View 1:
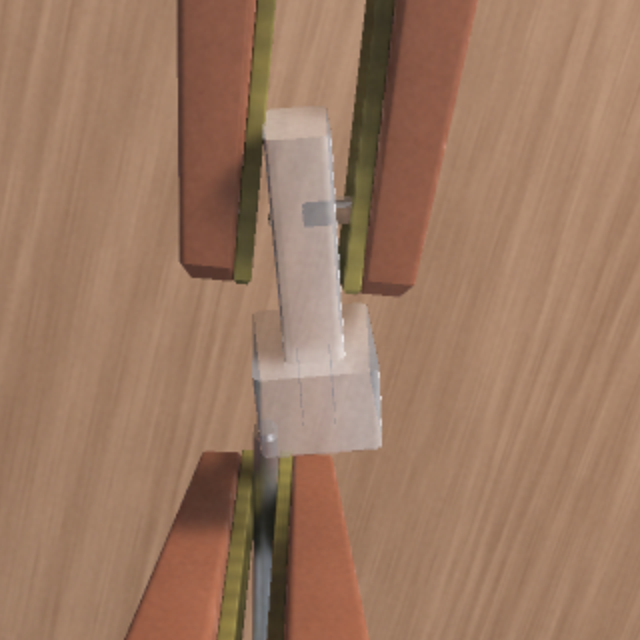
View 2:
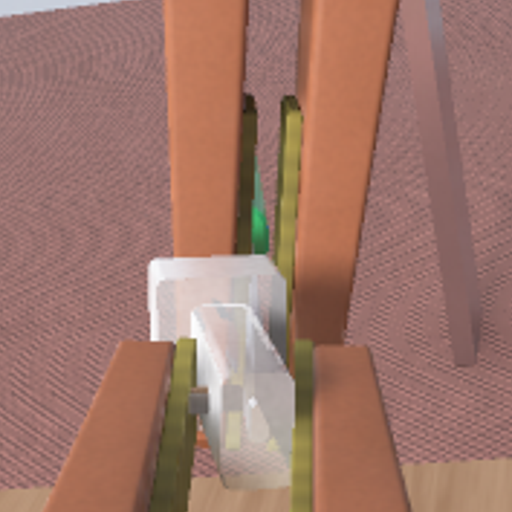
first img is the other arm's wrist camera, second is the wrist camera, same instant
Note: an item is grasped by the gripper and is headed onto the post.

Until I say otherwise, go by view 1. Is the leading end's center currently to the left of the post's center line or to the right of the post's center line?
Right
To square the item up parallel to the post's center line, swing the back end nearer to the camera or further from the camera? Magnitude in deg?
8° further
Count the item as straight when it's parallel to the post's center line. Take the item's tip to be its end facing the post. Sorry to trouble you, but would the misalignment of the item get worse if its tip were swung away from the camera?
Yes
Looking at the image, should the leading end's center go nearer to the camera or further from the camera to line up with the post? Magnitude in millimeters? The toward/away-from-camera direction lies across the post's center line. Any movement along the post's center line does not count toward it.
13.3 mm further
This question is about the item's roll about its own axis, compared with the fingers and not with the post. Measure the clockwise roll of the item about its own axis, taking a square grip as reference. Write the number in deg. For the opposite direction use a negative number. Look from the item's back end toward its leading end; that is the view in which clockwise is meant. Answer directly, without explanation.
-1
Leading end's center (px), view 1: (318, 415)
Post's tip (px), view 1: (265, 427)
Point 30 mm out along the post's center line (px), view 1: (269, 159)
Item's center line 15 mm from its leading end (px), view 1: (307, 276)
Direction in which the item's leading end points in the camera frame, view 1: [0.07, 0.86, 0.50]
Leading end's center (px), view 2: (210, 329)
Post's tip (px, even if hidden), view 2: (260, 422)
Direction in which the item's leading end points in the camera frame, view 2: [-0.17, -0.21, 0.96]
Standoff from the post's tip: 7.5 mm
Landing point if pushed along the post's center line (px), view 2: (209, 299)
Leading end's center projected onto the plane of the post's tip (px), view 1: (316, 483)
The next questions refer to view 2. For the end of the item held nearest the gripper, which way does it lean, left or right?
right
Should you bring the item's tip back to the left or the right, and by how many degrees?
The right, 6°
